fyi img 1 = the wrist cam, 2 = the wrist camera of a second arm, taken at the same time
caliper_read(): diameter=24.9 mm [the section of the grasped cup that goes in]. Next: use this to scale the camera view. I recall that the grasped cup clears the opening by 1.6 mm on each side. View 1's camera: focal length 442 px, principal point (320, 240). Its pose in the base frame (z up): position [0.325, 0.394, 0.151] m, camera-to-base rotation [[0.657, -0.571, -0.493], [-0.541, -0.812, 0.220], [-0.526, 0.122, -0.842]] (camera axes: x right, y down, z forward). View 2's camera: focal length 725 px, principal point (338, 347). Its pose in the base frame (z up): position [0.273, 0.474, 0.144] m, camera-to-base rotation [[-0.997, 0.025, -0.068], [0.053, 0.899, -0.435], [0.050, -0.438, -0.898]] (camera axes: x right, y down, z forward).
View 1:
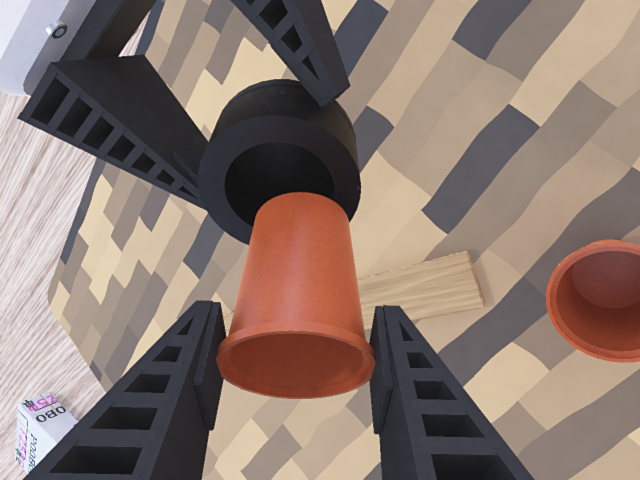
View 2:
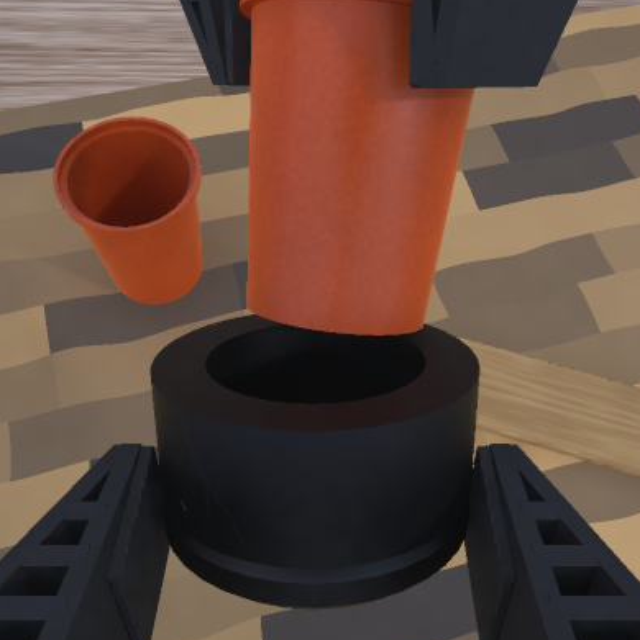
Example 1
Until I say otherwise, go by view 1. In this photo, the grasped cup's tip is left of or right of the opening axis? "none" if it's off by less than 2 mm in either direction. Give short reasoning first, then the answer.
Tip at (302, 226), opening at (279, 191)
Gap along the axis ≈ 2.6 mm
Pushed straight in, it lands at (302, 220)
Its miss has a component of 25.2 px right
Scale that way ≈ 3.81 px/mm
Offset = 25.2 / 3.81 = 6.6 mm
So: Right
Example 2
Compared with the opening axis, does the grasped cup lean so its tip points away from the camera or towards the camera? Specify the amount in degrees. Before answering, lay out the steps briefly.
If it were straight, the grasped cup would be seen about 39° from end-on
It's seen about 48° from end-on
Its tail end leans 48 - 39 = 9° away from the camera, so its tip points towards the camera
So: 9 degrees towards
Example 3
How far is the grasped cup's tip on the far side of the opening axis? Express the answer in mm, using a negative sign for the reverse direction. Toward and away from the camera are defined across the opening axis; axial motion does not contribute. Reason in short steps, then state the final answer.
View 1: tip at (302, 226), opening at (279, 191)
View 2: tip at (335, 313), opening at (315, 357)
Let g be the gap along the axis, d the offset away from view 1's camera, and s the offset to the right in view 1
s ≈ 6.6 mm
In view 1 it looks 8.2 mm out along the axis: 0.57 g + 0.82 d - 0.04 s = 8.2
In view 2 it looks 6.2 mm out along the axis: 0.93 g + 0.22 d + 0.29 s = 6.2
Solving: g = 2.6 mm, d = 8.5 mm
So: 8.5
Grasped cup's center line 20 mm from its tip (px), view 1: (299, 289)
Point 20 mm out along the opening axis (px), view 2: (314, 202)
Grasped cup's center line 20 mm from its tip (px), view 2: (352, 169)
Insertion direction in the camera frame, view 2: [0.00, 0.94, 0.35]
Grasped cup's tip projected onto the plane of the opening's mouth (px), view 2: (335, 331)
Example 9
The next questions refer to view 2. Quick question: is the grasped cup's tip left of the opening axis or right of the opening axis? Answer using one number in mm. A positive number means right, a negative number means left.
2.7
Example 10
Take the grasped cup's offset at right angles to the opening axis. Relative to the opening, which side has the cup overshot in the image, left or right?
Right
